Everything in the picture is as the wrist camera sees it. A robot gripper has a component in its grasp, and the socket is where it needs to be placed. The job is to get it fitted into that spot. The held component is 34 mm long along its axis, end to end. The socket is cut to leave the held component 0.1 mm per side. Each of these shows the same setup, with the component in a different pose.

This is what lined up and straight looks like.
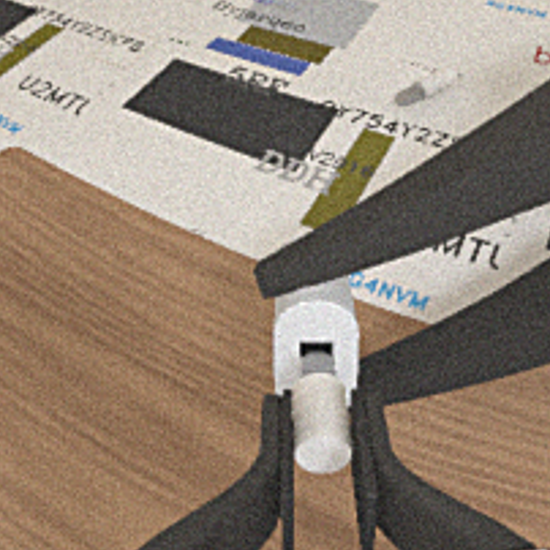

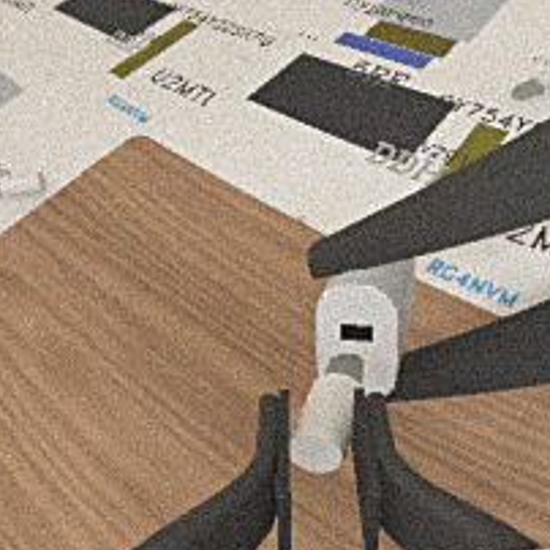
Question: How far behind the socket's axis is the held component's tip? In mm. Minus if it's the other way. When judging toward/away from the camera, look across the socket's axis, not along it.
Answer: 2
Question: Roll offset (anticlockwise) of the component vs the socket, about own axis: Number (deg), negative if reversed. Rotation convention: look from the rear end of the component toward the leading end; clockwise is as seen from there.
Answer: 0
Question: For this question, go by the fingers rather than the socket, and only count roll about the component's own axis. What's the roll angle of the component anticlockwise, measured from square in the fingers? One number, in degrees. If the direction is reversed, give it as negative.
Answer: 1

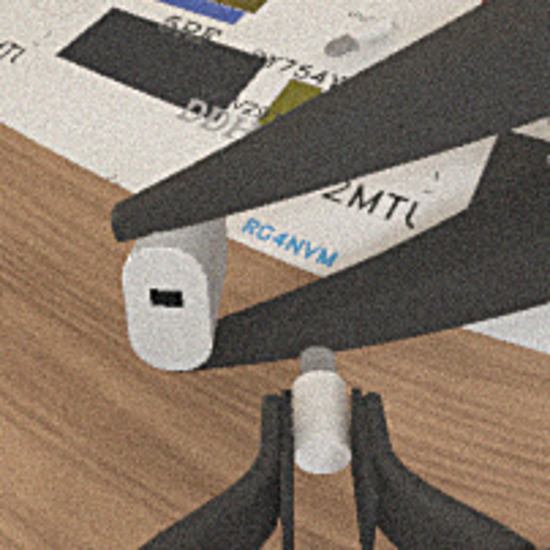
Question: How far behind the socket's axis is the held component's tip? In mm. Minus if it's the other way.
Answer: 7
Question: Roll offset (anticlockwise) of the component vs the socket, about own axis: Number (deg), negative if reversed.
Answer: -1
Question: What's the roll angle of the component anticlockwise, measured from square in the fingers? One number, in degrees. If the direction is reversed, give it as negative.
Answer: -1

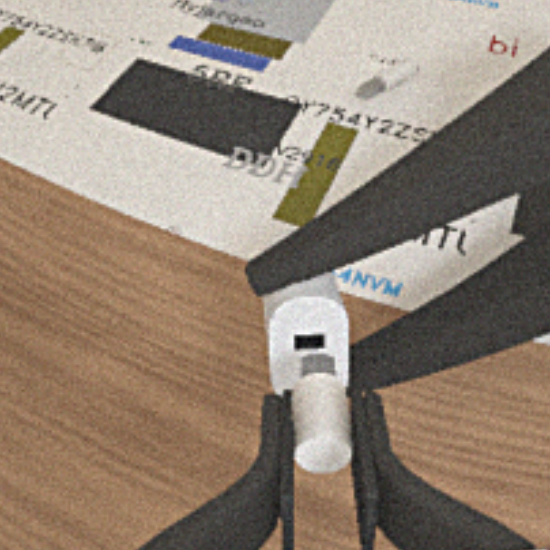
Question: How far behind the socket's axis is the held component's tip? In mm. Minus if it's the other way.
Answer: -3
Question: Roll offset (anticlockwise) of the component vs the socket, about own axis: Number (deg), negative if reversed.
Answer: -1
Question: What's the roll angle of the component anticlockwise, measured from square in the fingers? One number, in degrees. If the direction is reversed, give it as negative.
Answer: 0
